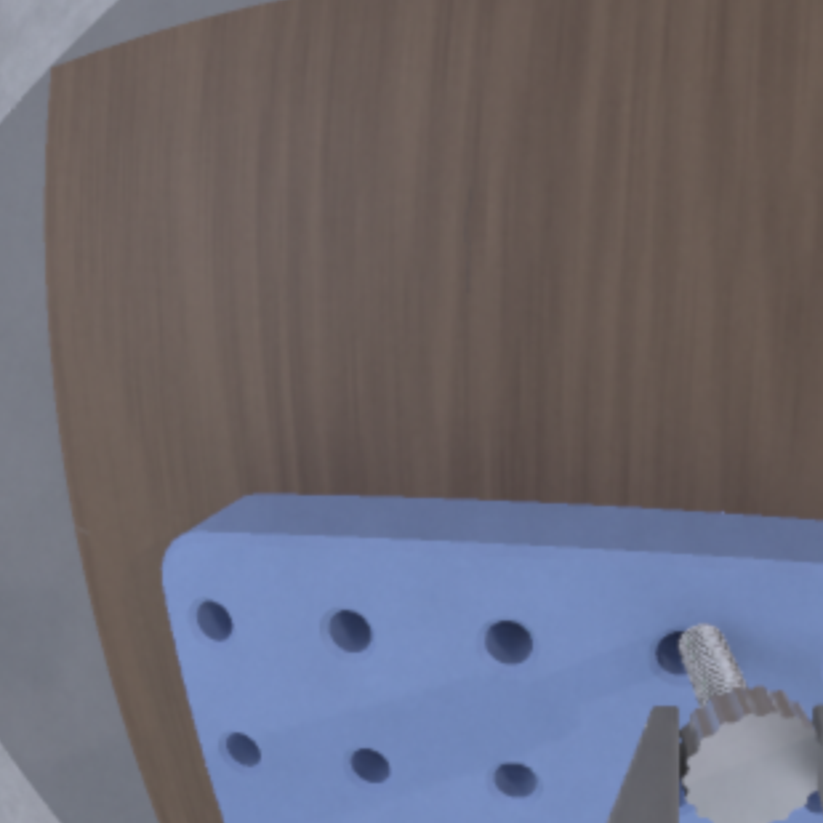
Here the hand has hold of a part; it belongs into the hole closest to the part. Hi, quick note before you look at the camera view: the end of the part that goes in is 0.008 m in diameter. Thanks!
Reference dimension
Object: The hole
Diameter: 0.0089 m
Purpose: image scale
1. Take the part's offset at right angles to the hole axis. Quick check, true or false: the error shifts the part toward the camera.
True

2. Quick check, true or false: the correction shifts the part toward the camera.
False

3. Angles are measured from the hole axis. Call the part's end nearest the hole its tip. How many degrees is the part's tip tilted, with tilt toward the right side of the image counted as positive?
-9°

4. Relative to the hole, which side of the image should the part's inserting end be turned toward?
Right

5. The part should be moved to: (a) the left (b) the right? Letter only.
a
